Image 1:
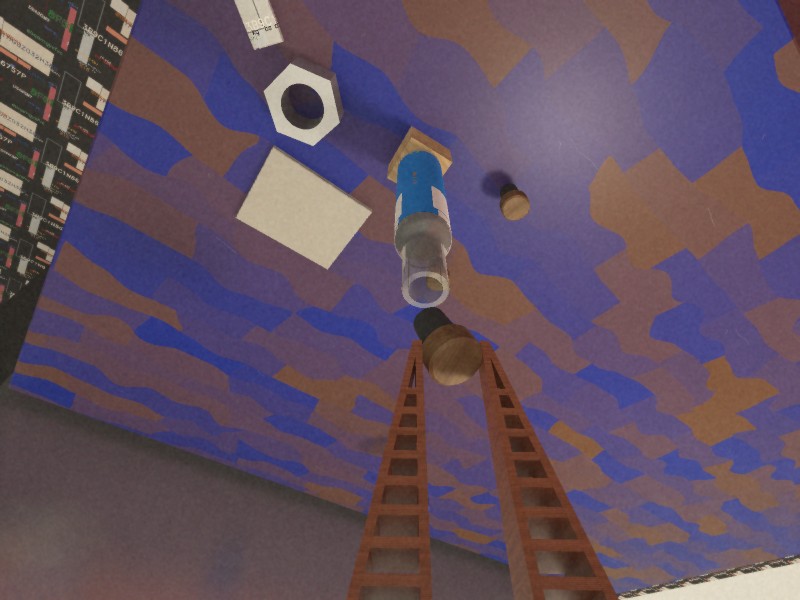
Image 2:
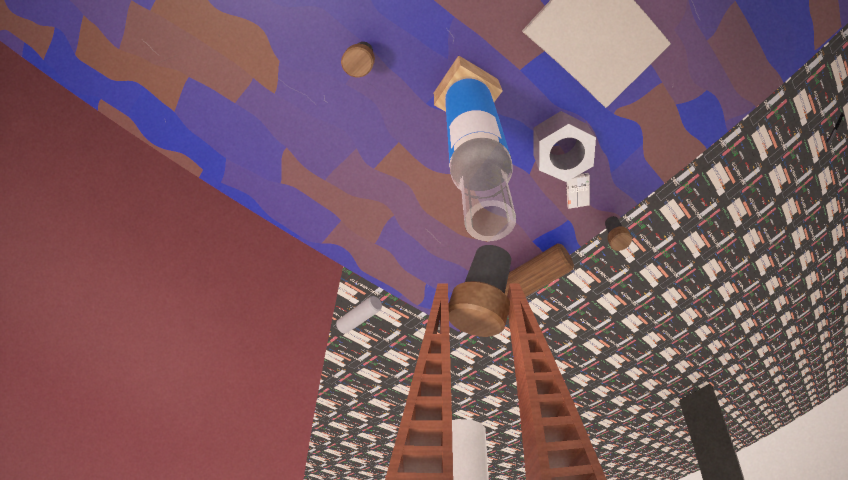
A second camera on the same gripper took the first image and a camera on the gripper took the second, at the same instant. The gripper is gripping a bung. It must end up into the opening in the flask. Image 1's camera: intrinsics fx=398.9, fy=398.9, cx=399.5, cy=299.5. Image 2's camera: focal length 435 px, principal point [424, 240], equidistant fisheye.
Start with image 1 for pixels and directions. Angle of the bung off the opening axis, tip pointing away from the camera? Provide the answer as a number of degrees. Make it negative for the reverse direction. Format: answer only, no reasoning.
10
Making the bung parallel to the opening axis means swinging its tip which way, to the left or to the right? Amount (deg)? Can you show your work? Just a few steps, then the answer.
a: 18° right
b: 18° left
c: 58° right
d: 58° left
Tip at [429, 321]
20 mm back along its center line: [450, 353]
If it were straight, that would be at [431, 363]
The difference has a component of 19.3 px to the right
At about 3.08 px/mm, that's 19.3 / 3.08 = 6.3 mm
Its rear end leans asin(6.3 / 20) = 18° that way, so its tip points to the left
=> a
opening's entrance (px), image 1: [425, 290]
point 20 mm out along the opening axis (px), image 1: [427, 325]
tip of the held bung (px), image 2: [493, 256]
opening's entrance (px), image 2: [490, 221]
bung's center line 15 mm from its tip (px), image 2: [482, 293]
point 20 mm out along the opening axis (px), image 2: [496, 258]
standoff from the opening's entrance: 18.5 mm
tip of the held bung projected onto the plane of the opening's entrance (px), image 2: [488, 222]
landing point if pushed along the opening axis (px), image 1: [427, 289]
